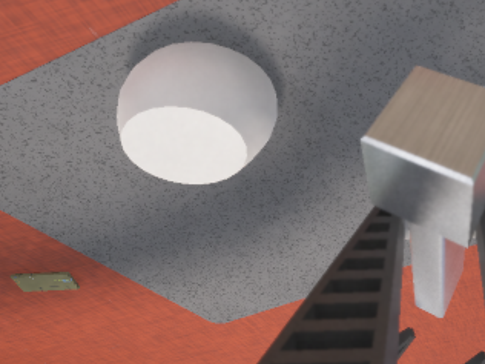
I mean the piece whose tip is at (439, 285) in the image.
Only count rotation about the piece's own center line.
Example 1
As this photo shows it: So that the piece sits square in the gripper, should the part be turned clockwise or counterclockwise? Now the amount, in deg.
Counterclockwise, 27°
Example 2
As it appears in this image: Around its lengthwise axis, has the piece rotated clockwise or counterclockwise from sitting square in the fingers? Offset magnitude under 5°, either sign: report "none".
Clockwise
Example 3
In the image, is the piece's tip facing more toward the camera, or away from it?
Away
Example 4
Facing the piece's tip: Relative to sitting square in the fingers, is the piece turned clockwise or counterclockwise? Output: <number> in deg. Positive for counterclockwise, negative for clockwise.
27
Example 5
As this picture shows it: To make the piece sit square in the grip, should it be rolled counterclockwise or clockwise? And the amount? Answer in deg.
Counterclockwise, 27°
